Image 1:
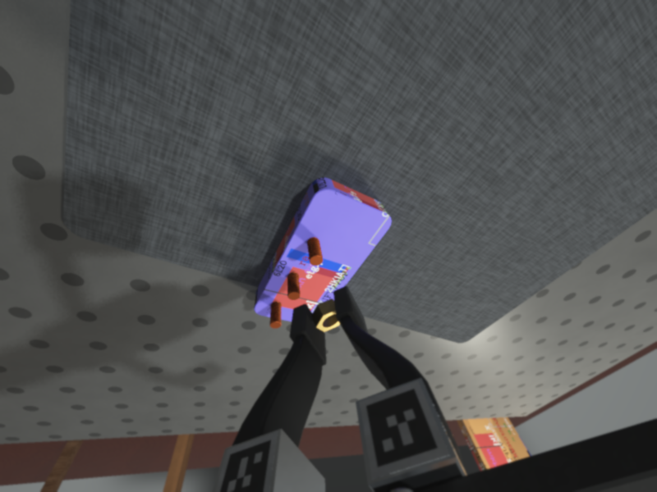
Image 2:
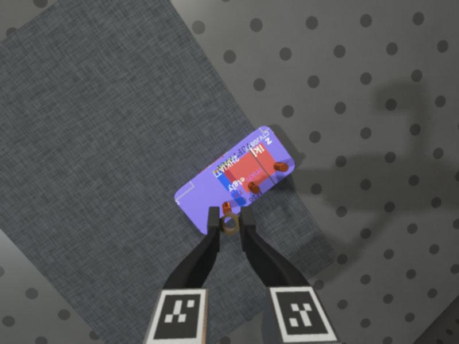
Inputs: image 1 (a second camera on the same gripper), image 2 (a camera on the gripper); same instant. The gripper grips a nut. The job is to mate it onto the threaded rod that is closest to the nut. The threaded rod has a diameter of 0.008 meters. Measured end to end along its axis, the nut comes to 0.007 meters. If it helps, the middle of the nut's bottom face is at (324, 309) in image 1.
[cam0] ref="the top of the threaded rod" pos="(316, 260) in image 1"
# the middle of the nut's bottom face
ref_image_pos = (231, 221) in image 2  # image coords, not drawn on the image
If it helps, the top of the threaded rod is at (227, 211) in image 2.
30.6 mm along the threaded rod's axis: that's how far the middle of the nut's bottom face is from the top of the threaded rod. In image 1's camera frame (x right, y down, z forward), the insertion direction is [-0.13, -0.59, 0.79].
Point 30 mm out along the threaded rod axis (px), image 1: (323, 303)
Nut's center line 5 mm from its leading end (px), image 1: (329, 317)
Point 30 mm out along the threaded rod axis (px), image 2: (229, 226)
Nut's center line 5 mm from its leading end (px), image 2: (229, 223)
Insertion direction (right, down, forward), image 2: [-0.06, -0.09, 0.99]
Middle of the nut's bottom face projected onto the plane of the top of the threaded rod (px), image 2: (228, 207)
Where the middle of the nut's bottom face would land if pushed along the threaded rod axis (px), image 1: (317, 265)
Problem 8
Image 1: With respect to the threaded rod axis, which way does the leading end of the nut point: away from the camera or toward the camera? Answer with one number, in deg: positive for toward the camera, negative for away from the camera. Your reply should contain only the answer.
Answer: +4
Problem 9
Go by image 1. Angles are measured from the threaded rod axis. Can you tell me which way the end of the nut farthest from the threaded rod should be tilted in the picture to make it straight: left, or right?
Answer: Left
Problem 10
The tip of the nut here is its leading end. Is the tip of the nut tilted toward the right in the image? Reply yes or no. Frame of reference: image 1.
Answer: no
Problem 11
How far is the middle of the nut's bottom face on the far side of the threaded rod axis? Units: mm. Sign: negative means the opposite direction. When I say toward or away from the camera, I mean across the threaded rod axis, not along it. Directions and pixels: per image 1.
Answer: +4
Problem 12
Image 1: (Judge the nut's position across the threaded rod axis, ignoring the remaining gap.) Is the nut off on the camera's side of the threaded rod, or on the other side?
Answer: the other side
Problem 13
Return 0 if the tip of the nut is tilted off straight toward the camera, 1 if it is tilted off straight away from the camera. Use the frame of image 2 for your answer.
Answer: 1
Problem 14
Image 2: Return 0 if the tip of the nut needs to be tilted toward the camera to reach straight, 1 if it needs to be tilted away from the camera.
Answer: 0
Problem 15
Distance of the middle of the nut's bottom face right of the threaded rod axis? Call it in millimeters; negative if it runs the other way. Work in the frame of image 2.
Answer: +1
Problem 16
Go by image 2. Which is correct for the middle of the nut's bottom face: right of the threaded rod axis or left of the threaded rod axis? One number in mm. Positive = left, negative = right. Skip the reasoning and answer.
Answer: -1
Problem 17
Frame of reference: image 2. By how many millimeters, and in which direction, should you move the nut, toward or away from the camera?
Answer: 3 mm away from the camera
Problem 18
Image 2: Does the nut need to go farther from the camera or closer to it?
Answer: Farther from the camera, by 3 mm.
